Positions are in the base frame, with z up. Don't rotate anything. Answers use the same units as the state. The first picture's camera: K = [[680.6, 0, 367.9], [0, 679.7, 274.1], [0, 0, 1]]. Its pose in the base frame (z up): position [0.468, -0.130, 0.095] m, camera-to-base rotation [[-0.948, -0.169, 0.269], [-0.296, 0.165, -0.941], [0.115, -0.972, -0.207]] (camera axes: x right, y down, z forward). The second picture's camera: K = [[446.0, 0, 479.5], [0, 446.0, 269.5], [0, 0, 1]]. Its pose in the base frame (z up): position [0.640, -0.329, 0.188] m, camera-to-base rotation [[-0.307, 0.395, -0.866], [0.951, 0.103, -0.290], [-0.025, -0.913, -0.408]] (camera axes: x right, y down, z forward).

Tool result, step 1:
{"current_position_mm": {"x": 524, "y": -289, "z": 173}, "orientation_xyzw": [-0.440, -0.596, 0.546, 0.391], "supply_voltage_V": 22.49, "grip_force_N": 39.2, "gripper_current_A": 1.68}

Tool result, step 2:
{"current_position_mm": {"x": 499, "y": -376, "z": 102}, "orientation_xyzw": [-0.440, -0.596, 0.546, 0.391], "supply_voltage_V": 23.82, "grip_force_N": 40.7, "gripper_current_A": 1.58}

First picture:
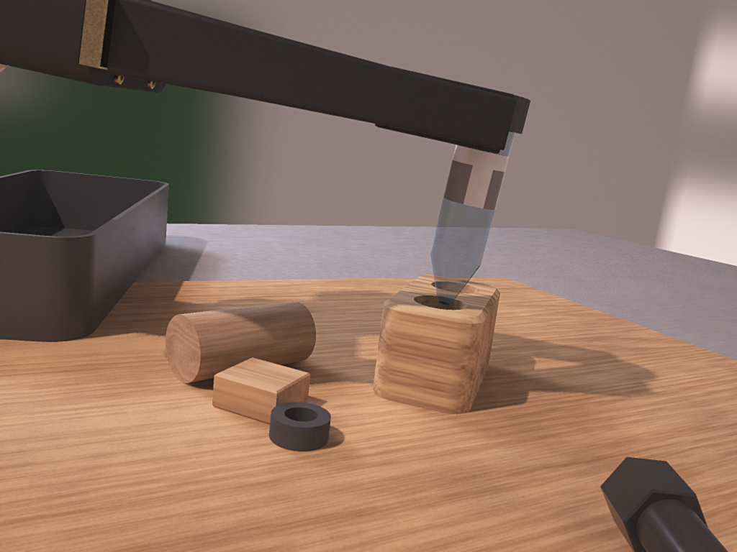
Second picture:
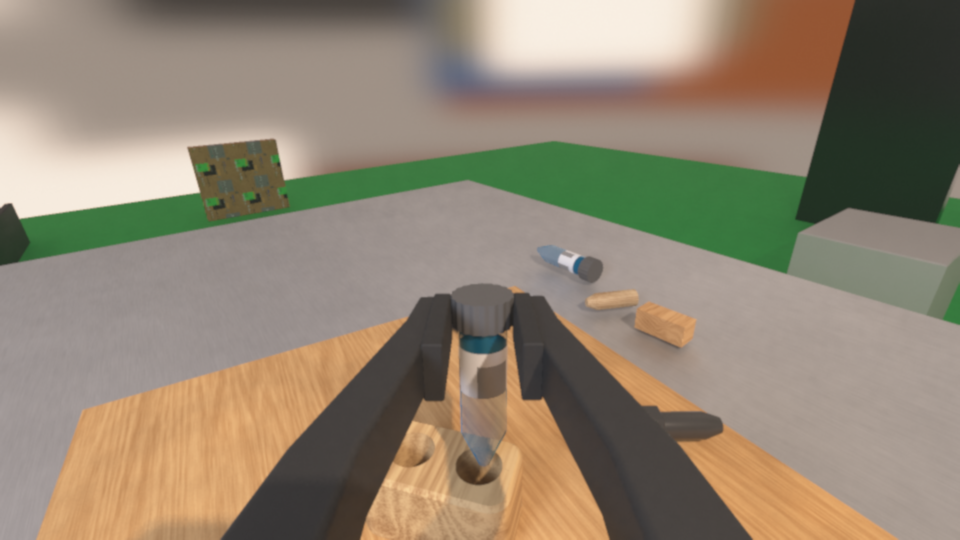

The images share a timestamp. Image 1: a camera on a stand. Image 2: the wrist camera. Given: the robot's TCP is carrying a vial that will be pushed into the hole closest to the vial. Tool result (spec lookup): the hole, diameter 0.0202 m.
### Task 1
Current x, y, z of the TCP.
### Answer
{"x": 499, "y": -376, "z": 102}
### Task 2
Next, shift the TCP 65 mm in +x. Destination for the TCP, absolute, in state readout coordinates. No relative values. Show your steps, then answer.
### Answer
Now at {"x": 499, "y": -376, "z": 102}
Move by {"x": 65, "y": 0, "z": 0}
x: 499 + 65 = 564
y: -376 + 0 = -376
z: 102 + 0 = 102
Final answer: {"x": 564, "y": -376, "z": 102}
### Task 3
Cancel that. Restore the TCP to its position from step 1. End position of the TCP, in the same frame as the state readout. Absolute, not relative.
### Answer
{"x": 524, "y": -289, "z": 173}
